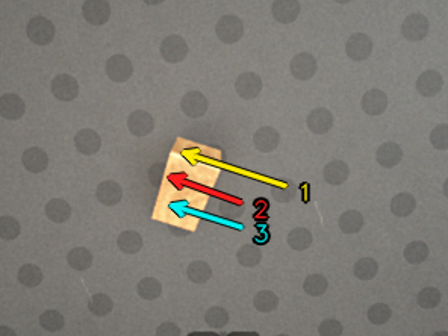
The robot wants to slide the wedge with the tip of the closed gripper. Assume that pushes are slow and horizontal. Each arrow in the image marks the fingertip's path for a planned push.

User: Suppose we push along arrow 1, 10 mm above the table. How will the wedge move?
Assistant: It slides, and turns counterclockwise by about 55° (seen from above).
